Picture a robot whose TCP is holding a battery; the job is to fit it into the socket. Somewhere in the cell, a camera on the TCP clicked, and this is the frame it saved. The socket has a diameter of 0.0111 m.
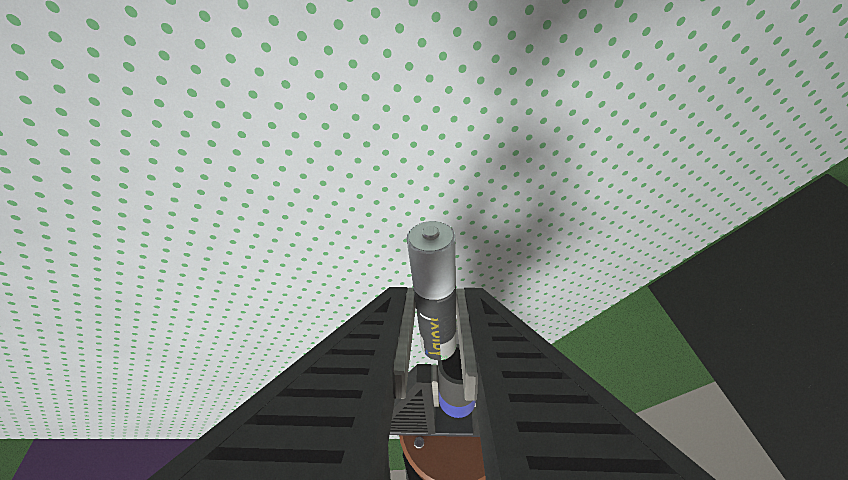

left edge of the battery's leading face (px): [422, 344]
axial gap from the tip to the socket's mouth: 11 mm
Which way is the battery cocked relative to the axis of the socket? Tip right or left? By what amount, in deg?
2° right
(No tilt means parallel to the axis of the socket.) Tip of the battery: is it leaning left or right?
Right.
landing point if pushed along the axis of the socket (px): [439, 363]
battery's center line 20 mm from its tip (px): [435, 303]
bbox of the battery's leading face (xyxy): [422, 330, 455, 360]
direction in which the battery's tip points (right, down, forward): [0.07, 0.74, 0.67]
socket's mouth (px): [459, 363]
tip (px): [438, 344]
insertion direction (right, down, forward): [0.04, 0.73, 0.68]
